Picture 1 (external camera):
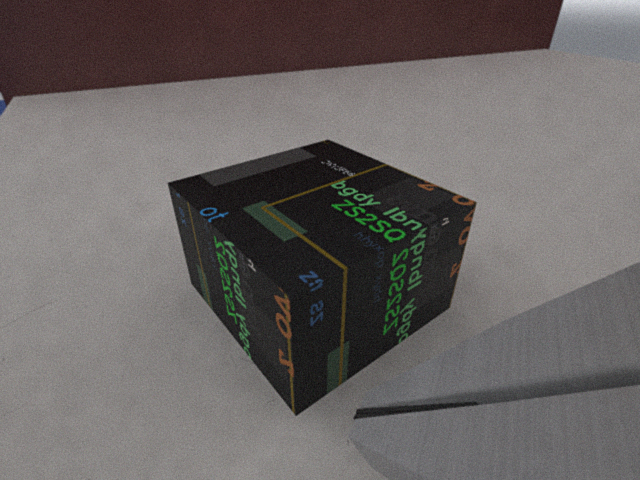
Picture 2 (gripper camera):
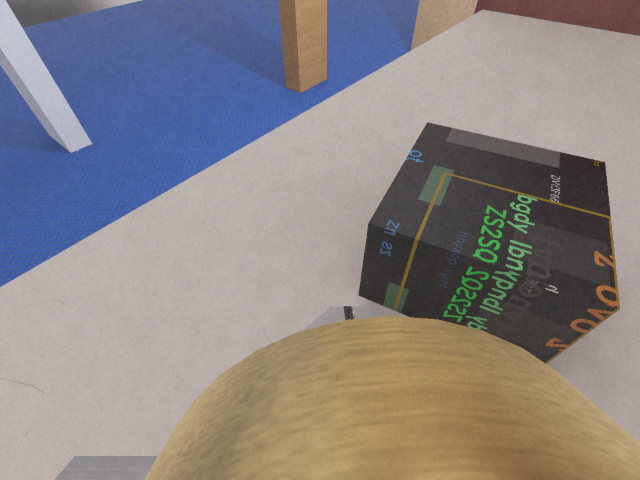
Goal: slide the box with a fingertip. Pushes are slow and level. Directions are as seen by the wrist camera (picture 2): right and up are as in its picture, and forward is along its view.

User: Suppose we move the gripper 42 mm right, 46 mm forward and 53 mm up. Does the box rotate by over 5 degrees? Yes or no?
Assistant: Yes

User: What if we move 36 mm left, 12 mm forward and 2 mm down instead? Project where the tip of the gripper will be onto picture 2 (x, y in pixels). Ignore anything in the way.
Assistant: (266, 317)

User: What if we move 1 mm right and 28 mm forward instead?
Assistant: (344, 305)
